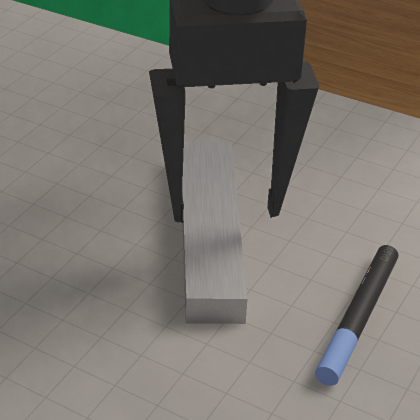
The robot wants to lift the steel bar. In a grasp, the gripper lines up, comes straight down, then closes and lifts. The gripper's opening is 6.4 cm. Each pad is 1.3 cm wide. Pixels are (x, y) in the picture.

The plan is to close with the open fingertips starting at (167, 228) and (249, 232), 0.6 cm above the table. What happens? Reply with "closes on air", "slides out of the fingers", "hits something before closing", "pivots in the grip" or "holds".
holds
